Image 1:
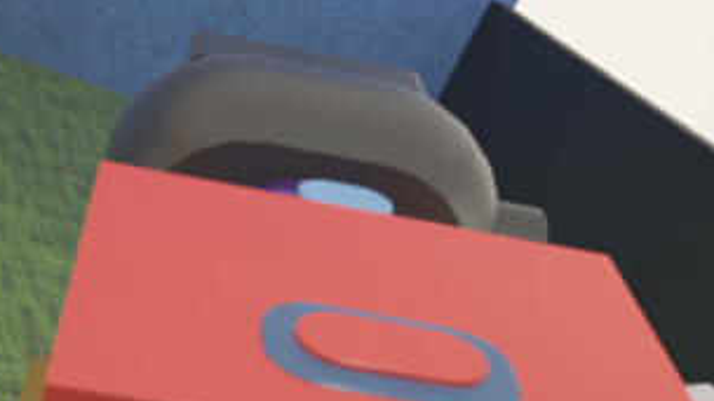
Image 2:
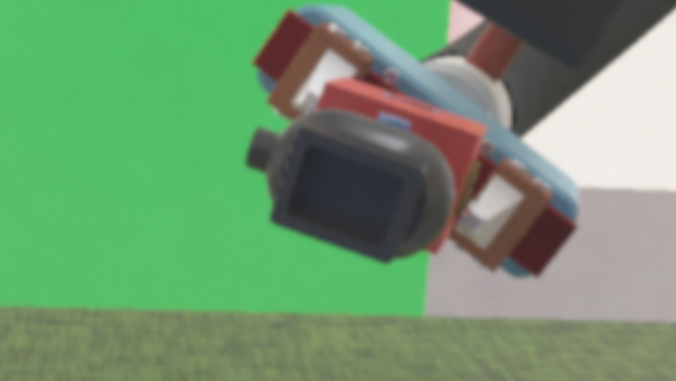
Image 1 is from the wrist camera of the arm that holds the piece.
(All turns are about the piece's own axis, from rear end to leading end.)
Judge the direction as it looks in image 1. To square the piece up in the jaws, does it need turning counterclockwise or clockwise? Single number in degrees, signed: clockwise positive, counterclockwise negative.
-18
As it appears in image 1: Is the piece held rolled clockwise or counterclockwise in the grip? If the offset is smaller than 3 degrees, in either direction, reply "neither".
clockwise
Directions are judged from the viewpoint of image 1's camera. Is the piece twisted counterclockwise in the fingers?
no
